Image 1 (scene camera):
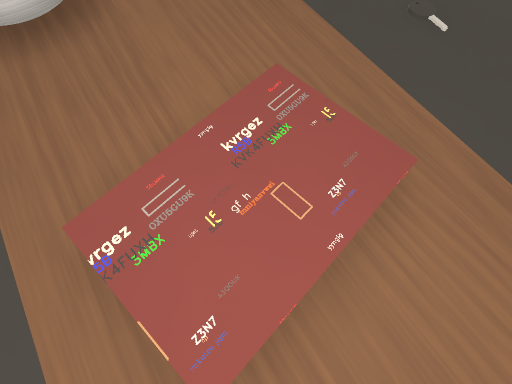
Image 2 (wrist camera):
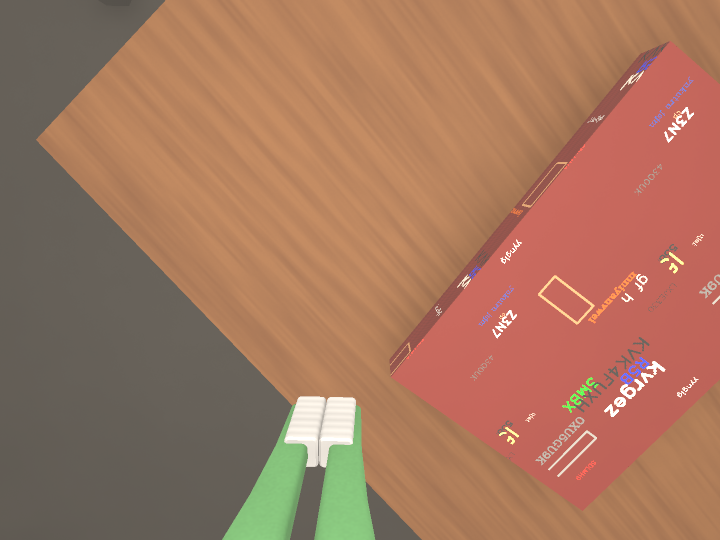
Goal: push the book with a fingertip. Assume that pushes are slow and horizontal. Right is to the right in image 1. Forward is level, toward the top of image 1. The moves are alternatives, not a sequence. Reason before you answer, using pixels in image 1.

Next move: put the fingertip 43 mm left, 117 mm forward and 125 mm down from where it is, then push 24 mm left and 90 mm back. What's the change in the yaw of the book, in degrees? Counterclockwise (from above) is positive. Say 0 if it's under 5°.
Center of mass: (251, 198)
Path: (357, 100) to (343, 196)
Looking along the push, its line passes 64 mm left of the center of mass.
Pushing on the left turns it clockwise.
Answer: -19

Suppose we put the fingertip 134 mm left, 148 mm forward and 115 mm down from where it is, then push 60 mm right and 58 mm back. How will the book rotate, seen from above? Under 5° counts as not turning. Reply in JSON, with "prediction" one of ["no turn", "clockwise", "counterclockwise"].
Center of mass: (251, 198)
Path: (251, 63) to (327, 117)
Looking along the push, its line passes 90 mm left of the center of mass.
Pushing on the left turns it clockwise.
Answer: {"prediction": "clockwise"}

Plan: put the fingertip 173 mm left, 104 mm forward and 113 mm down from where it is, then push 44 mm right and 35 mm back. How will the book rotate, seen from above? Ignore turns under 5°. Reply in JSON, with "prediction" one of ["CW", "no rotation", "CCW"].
Center of mass: (251, 198)
Path: (202, 100) to (258, 137)
Looking along the push, its line passes 40 mm left of the center of mass.
Pushing on the left turns it clockwise.
Answer: {"prediction": "CW"}

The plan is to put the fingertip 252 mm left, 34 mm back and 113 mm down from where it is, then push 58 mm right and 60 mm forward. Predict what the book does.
Center of mass: (251, 198)
Path: (50, 279) to (161, 189)
Looking along the push, its line passes 47 mm left of the center of mass.
Pushing on the left turns it clockwise.
Answer: It slides, and turns clockwise by about 15° (seen from above).
